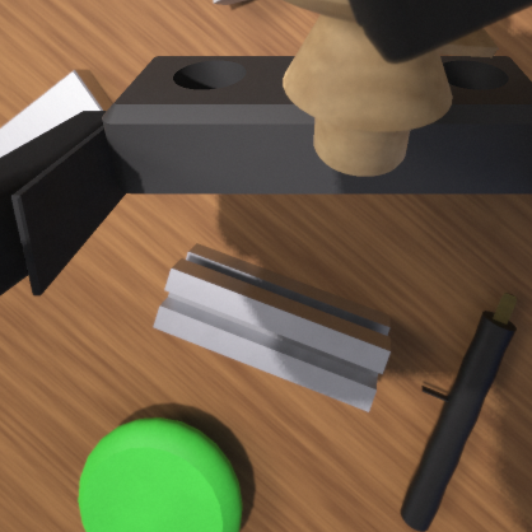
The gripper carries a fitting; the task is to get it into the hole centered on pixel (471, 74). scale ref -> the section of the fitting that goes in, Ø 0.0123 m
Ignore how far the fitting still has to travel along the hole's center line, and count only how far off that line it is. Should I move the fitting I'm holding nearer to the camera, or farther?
I should move it farther.
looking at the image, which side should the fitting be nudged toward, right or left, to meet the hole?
right
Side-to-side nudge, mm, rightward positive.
16 mm
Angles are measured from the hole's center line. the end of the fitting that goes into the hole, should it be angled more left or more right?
right
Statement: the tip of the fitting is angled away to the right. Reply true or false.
false
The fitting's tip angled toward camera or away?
away
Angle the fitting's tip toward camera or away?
toward
